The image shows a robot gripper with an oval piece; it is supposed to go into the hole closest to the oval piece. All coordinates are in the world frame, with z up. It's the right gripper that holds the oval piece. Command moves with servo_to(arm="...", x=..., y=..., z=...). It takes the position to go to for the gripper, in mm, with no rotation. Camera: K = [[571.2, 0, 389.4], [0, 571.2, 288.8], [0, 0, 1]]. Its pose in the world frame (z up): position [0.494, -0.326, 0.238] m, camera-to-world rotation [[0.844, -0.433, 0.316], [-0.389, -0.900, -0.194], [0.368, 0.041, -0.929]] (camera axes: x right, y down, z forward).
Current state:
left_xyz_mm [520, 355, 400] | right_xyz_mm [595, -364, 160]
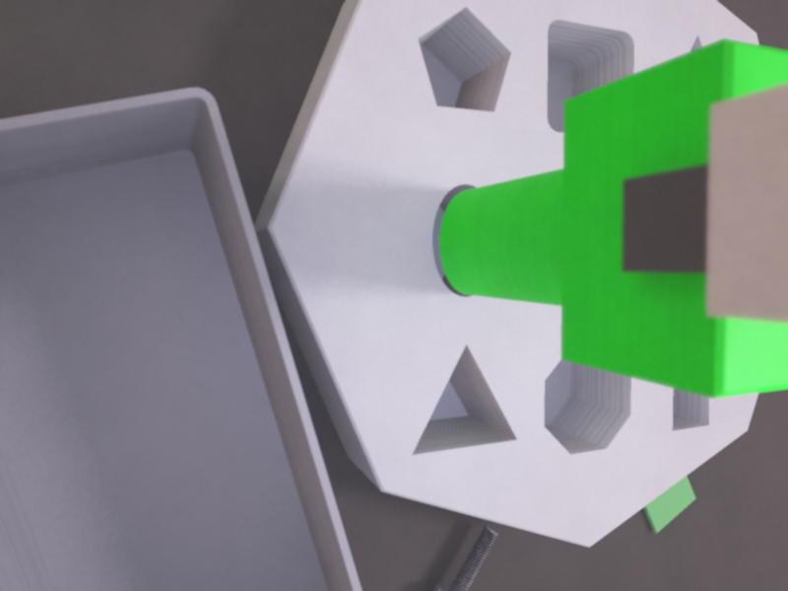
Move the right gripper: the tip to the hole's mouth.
servo_to(arm="right", x=597, y=-364, z=156)
